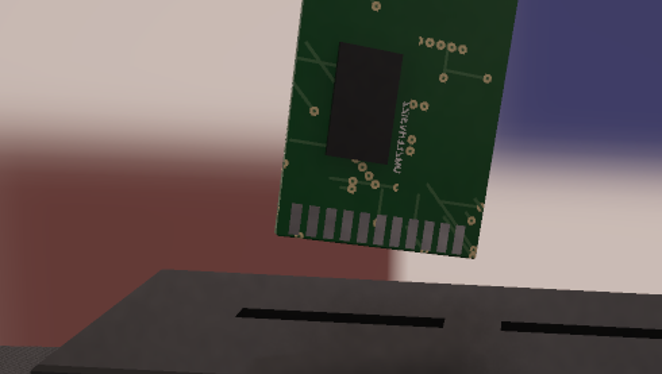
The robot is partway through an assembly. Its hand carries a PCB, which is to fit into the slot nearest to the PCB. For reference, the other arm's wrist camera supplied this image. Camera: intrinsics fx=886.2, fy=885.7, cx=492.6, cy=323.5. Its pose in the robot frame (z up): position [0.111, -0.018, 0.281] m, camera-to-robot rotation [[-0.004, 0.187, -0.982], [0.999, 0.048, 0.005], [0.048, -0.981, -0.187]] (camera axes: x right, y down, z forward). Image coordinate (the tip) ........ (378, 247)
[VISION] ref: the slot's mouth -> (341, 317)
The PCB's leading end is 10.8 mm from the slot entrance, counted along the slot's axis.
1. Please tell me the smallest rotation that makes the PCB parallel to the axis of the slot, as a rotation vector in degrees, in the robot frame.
[7, 8, -1]
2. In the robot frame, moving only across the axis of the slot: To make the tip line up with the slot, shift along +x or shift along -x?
-x
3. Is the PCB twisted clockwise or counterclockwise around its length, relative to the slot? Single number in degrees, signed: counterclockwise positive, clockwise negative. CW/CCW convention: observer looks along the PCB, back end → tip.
20
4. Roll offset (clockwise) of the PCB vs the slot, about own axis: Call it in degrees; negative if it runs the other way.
-20
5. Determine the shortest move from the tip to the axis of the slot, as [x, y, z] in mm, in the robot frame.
[-4.0, -5.3, 0.7]
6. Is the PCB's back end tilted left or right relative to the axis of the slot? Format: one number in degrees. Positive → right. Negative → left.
8
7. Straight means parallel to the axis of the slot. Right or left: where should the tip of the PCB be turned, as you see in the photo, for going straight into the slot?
right
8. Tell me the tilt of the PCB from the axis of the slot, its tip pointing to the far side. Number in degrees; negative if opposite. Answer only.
-7
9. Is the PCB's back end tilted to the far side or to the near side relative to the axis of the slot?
far side
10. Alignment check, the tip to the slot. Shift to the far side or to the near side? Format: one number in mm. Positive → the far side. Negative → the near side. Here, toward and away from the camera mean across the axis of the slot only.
5
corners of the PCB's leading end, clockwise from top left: (274, 233), (471, 257), (475, 259), (275, 235)
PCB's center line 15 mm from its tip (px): (396, 122)
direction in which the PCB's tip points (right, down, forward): [-0.17, 0.97, 0.20]
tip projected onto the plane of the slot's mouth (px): (378, 330)
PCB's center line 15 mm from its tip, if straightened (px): (378, 121)
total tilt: 11 deg
